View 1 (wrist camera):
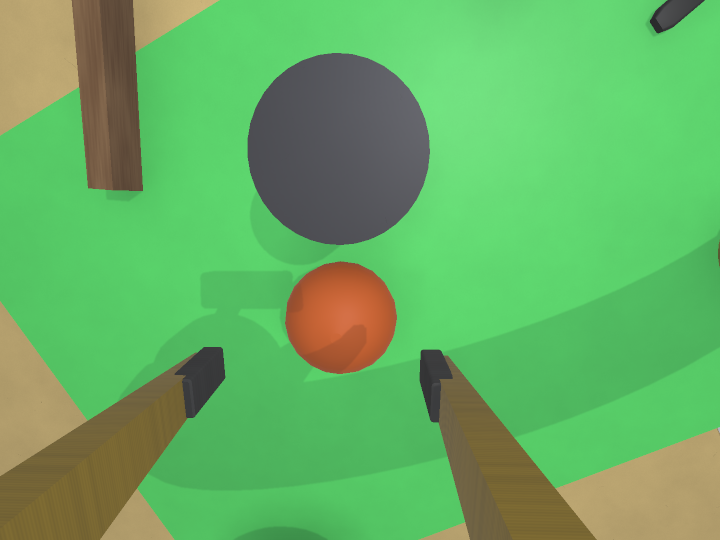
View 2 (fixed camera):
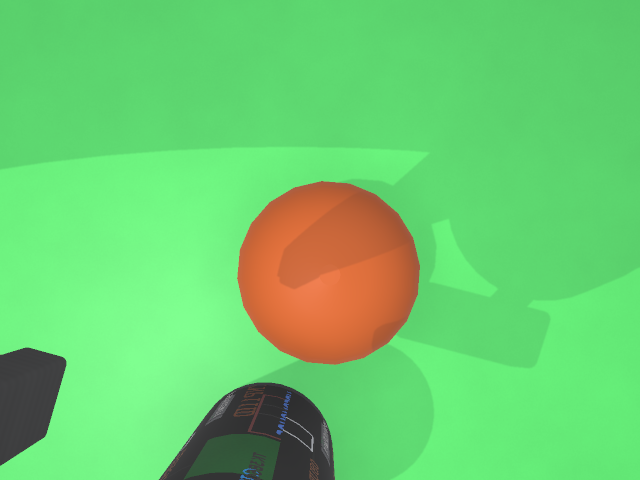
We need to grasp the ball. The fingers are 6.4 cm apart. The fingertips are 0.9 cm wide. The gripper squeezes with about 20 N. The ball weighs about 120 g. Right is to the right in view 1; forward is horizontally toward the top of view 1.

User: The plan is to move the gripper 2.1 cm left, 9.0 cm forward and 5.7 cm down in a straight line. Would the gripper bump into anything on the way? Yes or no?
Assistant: Yes
